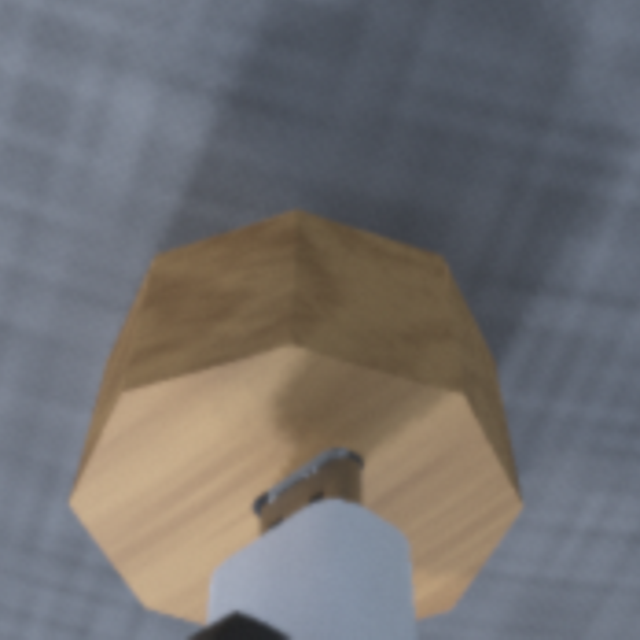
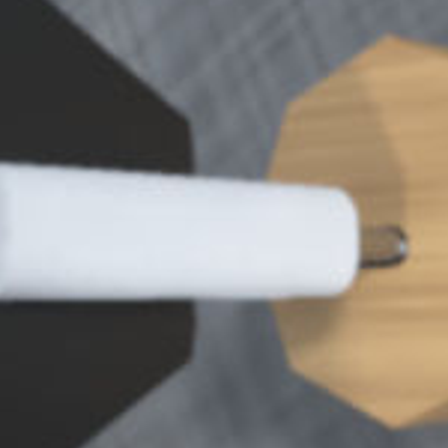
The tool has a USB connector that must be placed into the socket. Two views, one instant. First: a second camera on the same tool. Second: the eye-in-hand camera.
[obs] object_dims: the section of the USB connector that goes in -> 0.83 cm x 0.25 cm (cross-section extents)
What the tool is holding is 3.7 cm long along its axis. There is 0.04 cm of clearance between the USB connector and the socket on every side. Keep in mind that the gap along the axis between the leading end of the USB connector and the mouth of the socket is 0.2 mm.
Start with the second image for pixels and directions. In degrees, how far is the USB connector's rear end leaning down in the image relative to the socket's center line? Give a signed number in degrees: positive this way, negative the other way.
0
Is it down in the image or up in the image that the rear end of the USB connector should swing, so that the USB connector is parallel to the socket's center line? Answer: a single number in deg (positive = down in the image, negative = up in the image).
0
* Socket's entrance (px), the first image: (307, 487)
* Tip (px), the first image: (310, 490)
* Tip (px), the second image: (362, 245)
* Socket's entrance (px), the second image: (364, 248)
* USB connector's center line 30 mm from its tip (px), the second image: (51, 236)
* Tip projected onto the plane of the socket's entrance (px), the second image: (363, 245)
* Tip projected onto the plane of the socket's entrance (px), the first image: (310, 488)
